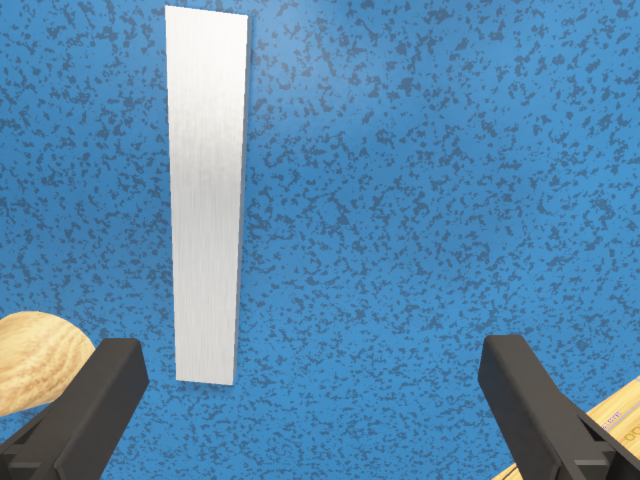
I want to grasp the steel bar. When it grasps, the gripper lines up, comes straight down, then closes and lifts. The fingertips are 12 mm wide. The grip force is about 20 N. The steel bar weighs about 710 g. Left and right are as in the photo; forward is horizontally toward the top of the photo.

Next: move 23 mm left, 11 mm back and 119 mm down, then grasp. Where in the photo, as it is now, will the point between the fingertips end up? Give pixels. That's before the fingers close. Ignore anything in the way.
(271, 221)

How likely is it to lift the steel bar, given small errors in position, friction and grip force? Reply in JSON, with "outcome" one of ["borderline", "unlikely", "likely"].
{"outcome": "unlikely"}
